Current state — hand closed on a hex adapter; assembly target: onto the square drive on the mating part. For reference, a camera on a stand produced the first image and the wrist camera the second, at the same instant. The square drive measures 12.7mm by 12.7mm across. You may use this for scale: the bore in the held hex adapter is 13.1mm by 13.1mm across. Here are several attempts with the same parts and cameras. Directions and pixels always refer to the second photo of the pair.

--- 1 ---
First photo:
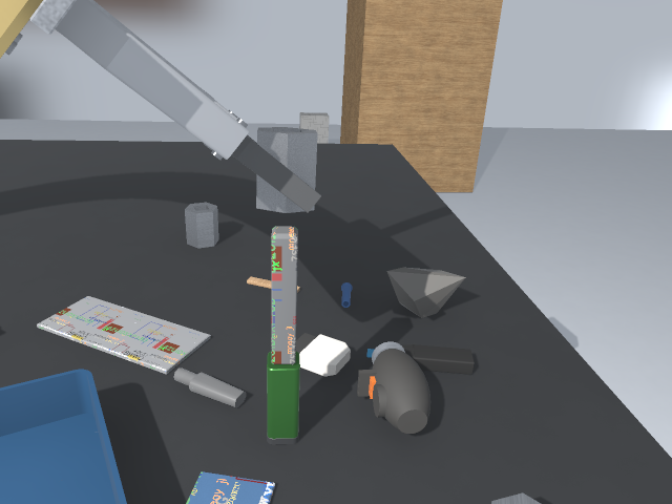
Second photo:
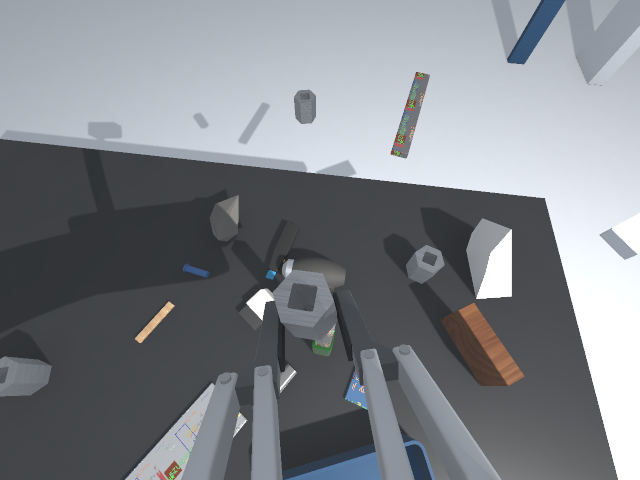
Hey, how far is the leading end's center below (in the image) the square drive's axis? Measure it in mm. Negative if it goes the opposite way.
-1.6
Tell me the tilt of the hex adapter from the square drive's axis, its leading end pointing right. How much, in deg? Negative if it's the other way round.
7.3
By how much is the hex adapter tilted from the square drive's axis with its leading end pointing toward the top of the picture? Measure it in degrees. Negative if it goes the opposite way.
-2.5

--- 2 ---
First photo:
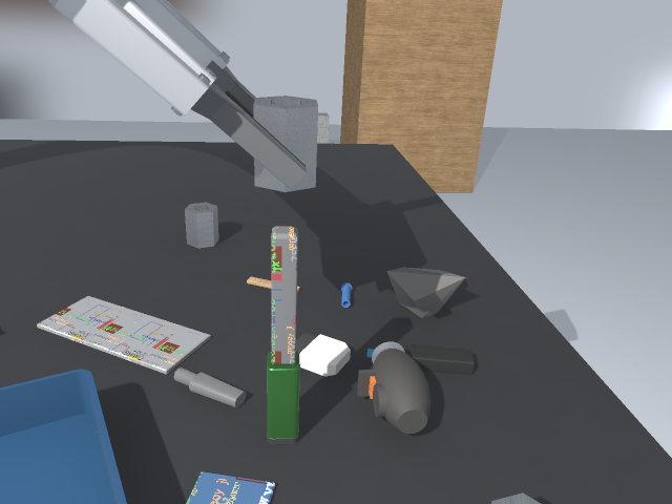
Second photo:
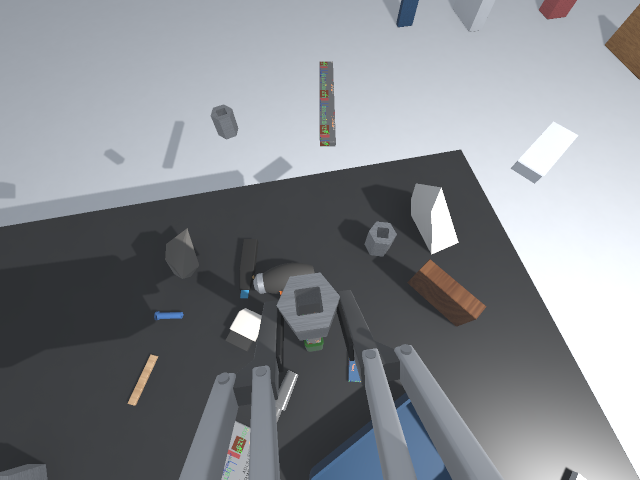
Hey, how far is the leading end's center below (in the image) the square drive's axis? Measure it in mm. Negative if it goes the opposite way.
0.0
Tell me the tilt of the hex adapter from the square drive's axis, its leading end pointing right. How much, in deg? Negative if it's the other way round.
0.0
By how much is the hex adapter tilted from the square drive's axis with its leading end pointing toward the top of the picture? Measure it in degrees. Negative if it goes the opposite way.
0.0
